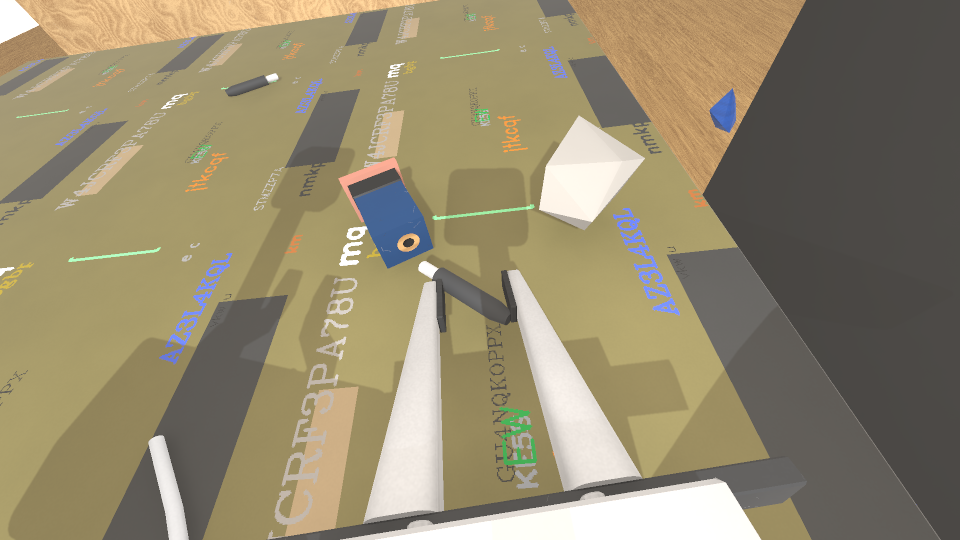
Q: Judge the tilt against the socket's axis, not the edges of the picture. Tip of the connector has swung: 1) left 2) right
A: 1

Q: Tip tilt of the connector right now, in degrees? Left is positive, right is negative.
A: +24°

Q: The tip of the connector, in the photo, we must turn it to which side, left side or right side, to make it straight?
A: right
